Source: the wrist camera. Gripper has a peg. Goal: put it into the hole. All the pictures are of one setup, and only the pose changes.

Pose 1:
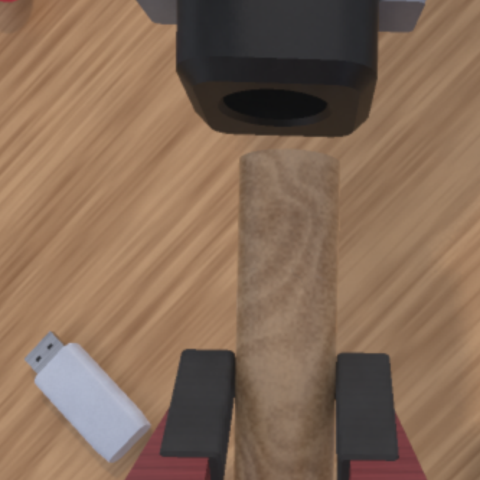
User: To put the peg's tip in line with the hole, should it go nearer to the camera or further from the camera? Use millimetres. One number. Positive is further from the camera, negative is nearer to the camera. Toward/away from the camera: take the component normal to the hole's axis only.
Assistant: 0.5
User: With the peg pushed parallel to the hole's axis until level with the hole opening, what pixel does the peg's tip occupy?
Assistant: [290, 108]
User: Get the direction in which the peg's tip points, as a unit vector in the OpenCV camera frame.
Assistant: [0.02, -1.00, -0.03]

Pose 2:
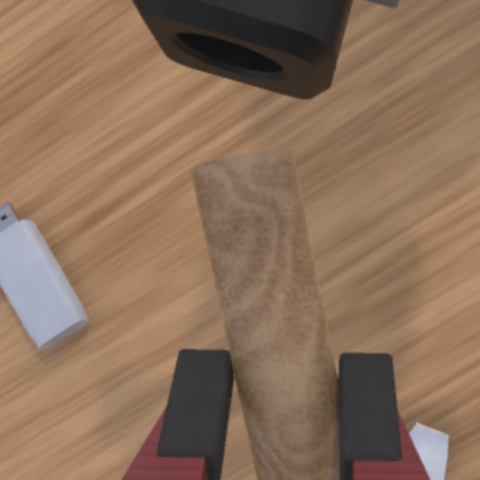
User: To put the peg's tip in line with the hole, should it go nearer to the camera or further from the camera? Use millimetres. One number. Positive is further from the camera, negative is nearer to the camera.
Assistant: 1.0
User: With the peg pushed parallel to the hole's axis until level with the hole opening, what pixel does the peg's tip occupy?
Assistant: [265, 67]
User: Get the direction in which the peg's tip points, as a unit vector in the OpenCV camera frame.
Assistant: [-0.19, -0.97, -0.14]
